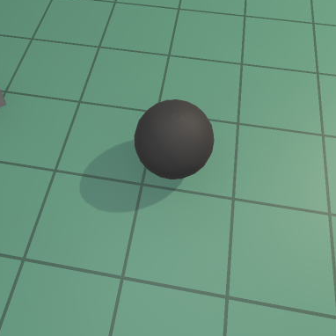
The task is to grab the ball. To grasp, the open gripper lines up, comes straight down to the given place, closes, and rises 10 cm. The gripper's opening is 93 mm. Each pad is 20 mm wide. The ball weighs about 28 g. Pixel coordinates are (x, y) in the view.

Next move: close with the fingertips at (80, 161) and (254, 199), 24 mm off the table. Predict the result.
It slips out as the fingers close.
